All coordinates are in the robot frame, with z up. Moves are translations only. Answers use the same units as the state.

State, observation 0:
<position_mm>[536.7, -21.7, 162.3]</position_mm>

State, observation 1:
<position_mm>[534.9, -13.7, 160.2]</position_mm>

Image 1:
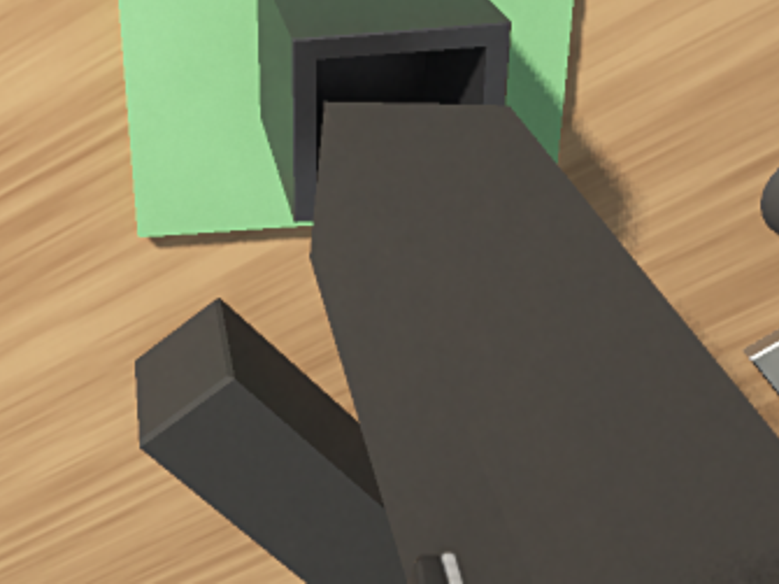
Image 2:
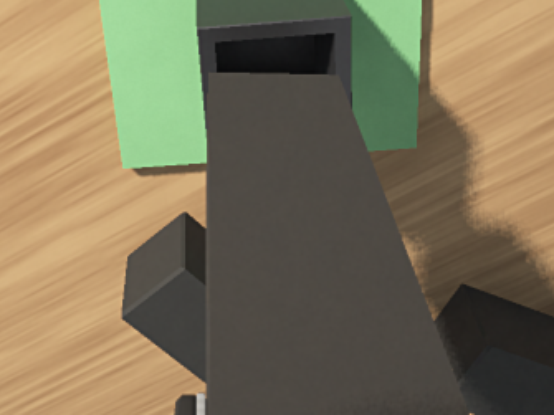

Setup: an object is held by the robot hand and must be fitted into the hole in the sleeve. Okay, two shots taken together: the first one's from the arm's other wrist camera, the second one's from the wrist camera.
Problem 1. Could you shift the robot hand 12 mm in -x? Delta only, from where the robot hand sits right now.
[-12.0, 0.0, 0.0]
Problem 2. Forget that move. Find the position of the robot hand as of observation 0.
[536.7, -21.7, 162.3]
